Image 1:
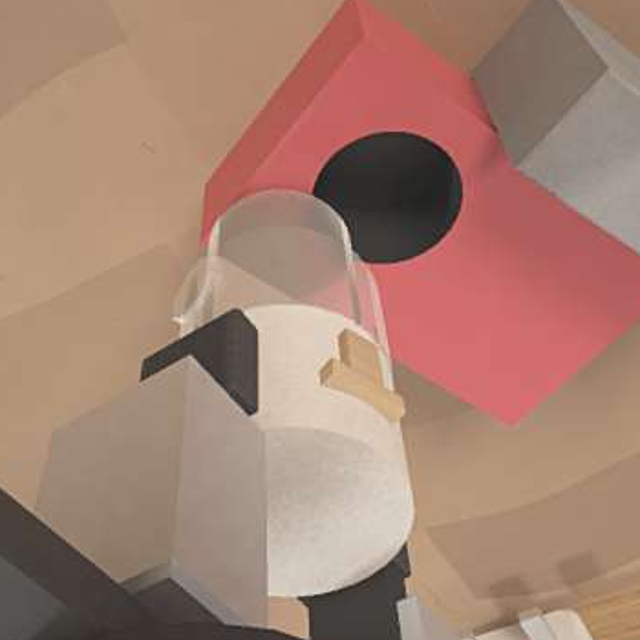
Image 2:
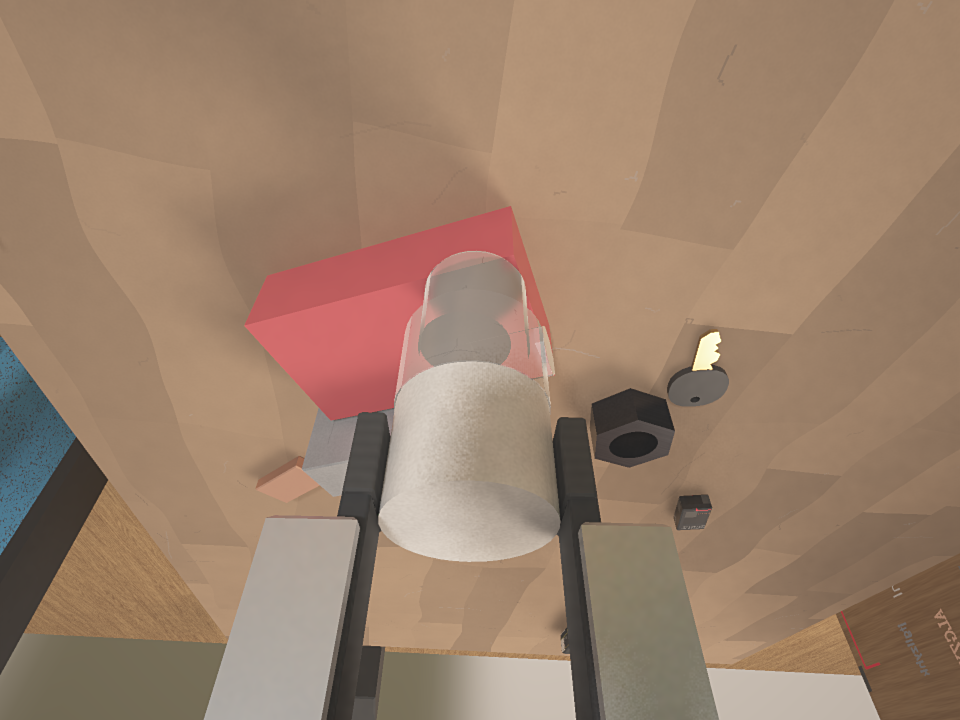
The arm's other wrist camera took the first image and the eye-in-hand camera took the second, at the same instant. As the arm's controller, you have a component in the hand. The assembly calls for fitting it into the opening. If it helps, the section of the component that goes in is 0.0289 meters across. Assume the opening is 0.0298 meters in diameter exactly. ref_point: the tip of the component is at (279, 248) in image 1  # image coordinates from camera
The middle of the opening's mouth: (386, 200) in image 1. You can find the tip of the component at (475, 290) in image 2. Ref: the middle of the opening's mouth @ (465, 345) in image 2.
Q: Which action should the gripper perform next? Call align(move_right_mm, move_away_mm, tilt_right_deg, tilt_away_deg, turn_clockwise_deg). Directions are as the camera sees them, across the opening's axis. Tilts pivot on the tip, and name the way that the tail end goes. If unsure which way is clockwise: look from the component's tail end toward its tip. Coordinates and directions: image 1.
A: align(22.4, -7.7, 0, 0, 0)
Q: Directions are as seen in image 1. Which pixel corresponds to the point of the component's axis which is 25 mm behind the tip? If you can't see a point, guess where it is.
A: (281, 322)
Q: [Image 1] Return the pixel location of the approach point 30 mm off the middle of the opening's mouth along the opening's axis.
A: (405, 287)
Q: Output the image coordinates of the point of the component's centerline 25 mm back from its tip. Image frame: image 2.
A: (473, 352)
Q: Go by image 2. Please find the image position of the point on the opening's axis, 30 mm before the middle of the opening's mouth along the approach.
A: (461, 421)
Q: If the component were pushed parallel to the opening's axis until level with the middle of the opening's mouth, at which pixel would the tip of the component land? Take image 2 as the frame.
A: (475, 289)
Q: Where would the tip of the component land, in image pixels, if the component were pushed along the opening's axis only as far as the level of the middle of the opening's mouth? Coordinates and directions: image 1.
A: (279, 248)
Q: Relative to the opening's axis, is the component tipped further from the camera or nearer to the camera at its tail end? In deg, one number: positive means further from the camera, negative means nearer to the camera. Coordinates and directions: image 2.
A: 0
